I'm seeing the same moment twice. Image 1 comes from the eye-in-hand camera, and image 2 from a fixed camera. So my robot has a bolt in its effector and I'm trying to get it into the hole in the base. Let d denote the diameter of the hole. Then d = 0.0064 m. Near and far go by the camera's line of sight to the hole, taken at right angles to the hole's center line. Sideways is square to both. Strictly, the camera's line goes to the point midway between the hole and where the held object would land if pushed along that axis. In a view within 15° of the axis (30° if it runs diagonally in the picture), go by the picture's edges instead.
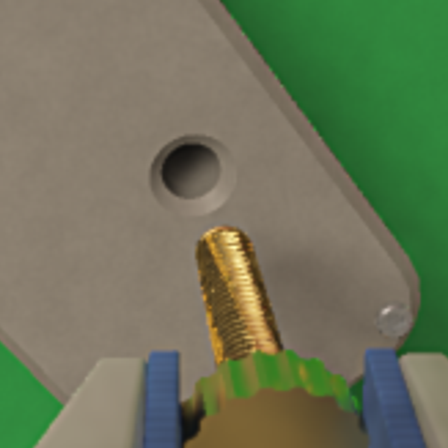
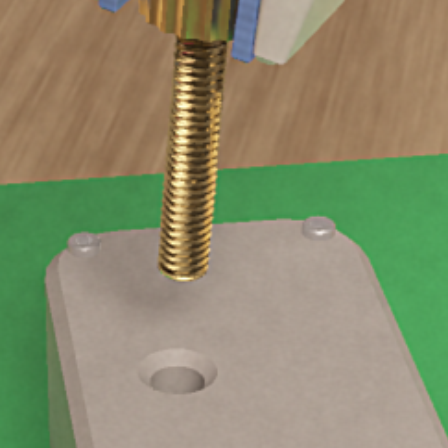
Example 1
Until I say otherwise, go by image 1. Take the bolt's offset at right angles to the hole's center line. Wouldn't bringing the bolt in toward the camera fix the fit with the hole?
Yes
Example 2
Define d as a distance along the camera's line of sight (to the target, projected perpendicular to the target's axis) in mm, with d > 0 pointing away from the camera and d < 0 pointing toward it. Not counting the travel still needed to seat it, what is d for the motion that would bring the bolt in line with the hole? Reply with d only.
-3.8
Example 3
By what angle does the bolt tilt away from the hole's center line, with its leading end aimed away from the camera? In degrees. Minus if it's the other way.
2
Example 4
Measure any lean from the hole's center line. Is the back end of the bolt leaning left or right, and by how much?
Left, 4°
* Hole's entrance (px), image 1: [193, 176]
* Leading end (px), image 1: [224, 251]
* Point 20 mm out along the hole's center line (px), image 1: [227, 255]
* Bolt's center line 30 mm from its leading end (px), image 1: [262, 408]
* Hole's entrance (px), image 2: [177, 371]
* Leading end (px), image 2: [182, 268]
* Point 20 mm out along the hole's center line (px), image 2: [177, 221]
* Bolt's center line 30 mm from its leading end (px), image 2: [202, 38]
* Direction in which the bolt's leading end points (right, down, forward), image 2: [-0.03, 0.88, 0.48]
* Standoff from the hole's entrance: 11.6 mm
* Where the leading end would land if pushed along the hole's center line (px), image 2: [182, 353]
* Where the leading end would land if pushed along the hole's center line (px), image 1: [204, 206]
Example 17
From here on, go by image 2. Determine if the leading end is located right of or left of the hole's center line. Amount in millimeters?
Right, 0.5 mm
